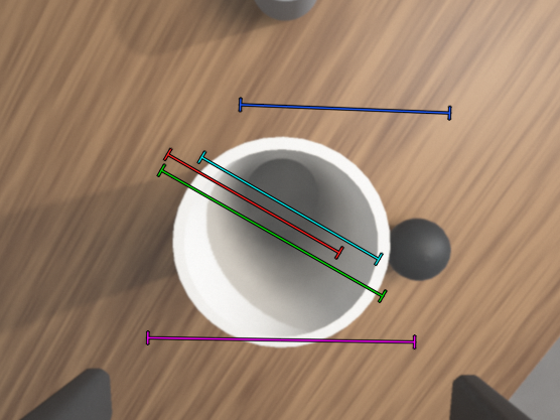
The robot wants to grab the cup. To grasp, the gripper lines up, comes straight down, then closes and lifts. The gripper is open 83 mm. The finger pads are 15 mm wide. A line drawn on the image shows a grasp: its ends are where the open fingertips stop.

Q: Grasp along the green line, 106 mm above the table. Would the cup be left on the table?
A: No.
